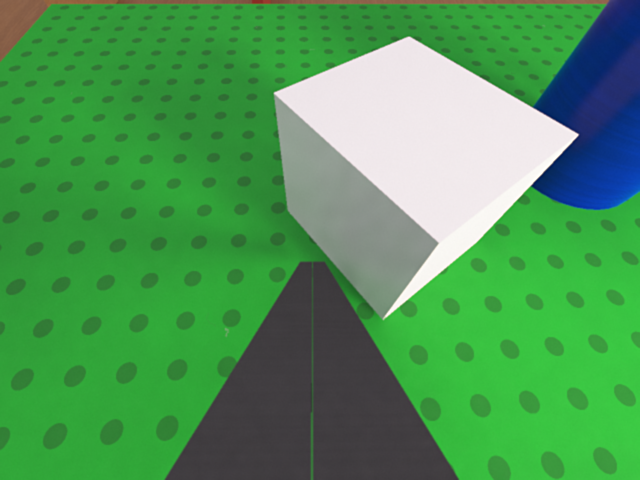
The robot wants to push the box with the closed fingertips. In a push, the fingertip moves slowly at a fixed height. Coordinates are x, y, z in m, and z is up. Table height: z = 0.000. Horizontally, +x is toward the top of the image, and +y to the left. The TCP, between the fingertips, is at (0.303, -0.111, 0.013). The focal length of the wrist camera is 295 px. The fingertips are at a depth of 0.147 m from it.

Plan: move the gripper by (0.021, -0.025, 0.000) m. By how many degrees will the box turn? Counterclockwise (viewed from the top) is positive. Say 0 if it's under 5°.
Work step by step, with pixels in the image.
The push goes from (312, 266) to (360, 231).
In the image, it goes mostly right.
The center of mass is at (395, 182). Projected to the push's height, it's at (384, 212).
The push's line passes through the center of mass.
Pushing right, through the center of mass, slides it with almost no turn.
Answer: 0
